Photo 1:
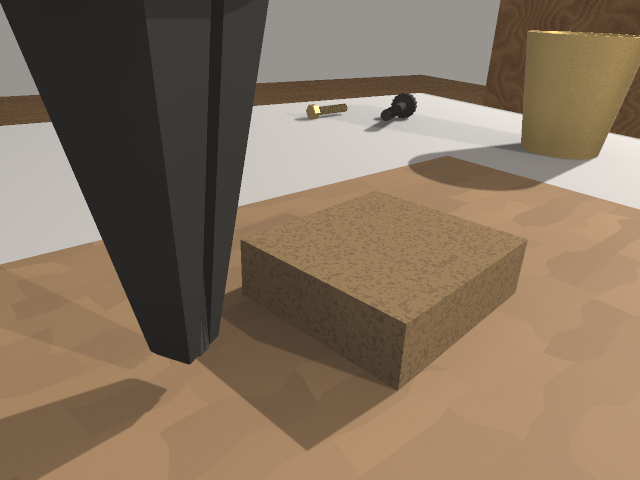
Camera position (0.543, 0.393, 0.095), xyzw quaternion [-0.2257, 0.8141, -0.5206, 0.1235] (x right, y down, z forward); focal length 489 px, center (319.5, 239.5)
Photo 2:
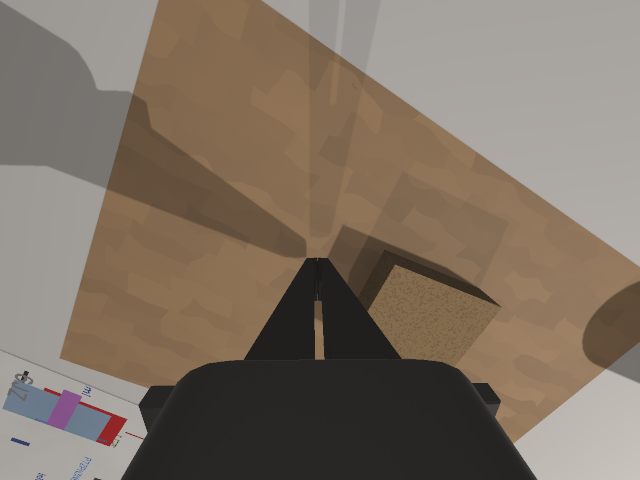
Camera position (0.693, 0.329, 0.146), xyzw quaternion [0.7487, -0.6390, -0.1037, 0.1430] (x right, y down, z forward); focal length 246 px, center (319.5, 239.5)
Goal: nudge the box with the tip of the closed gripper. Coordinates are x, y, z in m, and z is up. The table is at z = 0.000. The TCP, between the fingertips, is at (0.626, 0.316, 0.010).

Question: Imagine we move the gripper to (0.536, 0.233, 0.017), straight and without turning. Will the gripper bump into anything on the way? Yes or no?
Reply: Yes
